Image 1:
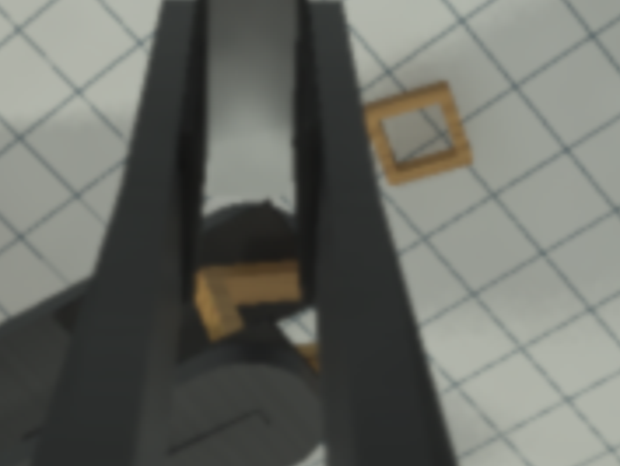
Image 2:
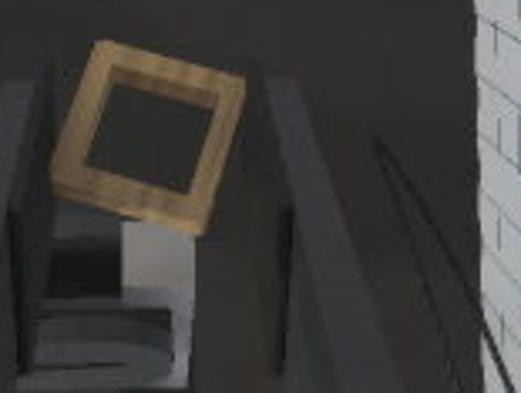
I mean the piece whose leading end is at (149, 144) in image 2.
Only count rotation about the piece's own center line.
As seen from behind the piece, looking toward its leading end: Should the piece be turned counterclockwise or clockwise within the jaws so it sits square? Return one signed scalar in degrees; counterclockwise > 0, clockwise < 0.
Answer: 18

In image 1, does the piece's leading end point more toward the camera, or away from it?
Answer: Toward
